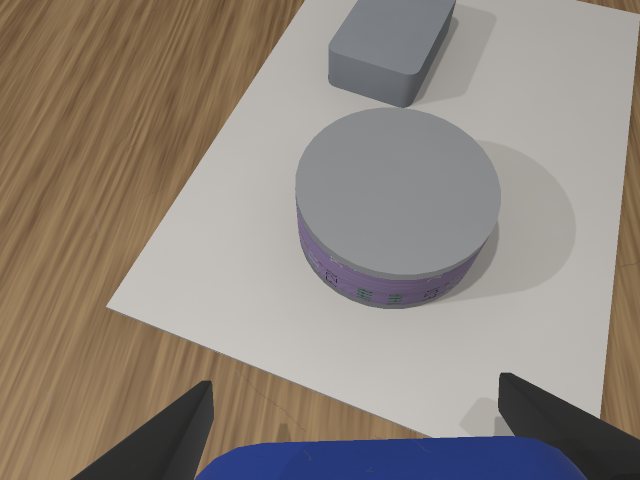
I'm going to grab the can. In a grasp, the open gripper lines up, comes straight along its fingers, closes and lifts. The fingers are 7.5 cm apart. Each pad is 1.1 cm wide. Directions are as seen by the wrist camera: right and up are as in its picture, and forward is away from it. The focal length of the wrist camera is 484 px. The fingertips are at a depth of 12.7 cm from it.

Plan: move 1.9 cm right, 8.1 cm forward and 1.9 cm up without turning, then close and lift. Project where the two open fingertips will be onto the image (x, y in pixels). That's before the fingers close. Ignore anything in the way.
(300, 291) and (474, 287)

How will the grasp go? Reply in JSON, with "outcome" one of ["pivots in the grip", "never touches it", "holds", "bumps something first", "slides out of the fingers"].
{"outcome": "slides out of the fingers"}

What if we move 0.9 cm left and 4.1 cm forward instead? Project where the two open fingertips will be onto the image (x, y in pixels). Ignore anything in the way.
(212, 358) and (427, 353)

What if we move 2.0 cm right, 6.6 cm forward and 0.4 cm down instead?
(299, 355) and (487, 350)

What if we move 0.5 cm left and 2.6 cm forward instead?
(216, 371) and (453, 365)
